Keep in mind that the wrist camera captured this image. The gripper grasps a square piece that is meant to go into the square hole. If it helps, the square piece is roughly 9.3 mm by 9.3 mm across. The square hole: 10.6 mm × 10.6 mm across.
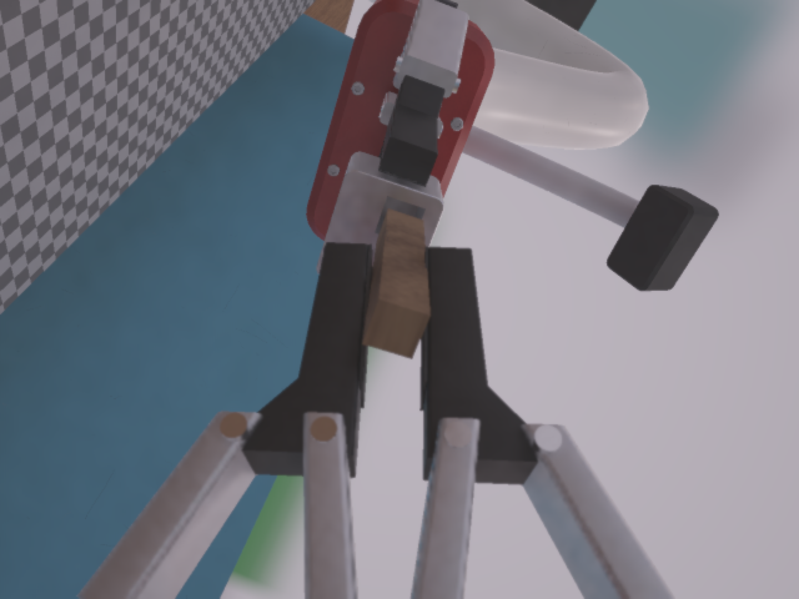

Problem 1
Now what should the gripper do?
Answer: It's lined up and straight, so push it straight in.
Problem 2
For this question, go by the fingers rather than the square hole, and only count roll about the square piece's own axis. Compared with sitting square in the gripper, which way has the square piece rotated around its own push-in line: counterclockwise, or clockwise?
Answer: It has rotated clockwise, by 16.8 degrees.
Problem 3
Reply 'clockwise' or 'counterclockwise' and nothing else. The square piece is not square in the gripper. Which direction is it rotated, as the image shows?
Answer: clockwise
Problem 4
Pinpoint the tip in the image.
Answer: (399, 231)
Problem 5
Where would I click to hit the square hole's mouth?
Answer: (399, 220)
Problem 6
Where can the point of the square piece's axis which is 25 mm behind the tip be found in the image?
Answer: (398, 269)
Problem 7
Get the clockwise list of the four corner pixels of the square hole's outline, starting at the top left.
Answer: (387, 196), (425, 208), (412, 245), (374, 232)
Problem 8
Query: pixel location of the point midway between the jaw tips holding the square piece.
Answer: (398, 264)
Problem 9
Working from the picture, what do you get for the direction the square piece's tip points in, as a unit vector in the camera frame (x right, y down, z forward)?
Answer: [0.01, -0.43, 0.90]
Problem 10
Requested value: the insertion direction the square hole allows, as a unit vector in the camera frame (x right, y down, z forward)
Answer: [0.00, -0.43, 0.90]
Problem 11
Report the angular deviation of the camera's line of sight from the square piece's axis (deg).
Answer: 19.0
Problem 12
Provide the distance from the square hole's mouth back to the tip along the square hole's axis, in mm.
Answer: 9.2
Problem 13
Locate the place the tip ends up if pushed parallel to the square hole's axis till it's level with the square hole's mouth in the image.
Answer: (399, 219)
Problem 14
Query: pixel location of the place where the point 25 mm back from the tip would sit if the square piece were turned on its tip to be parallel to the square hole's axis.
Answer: (399, 269)
